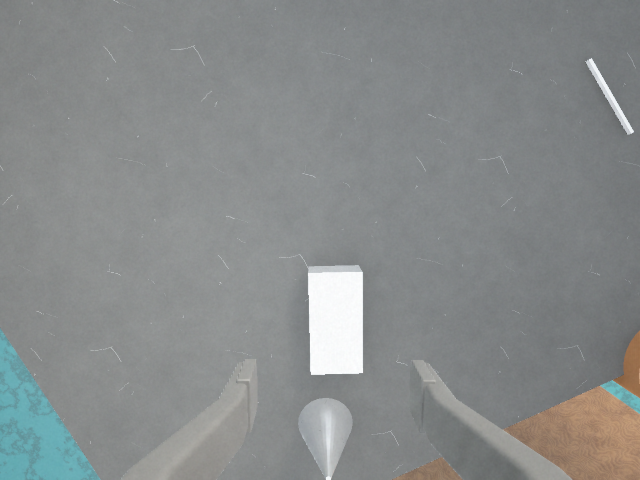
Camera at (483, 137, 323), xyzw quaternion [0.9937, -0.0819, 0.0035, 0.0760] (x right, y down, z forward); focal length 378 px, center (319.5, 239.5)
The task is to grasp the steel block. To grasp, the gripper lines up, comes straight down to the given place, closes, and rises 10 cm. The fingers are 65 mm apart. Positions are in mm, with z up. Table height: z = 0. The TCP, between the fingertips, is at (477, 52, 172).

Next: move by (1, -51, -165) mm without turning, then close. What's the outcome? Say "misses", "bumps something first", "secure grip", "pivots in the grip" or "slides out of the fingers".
secure grip
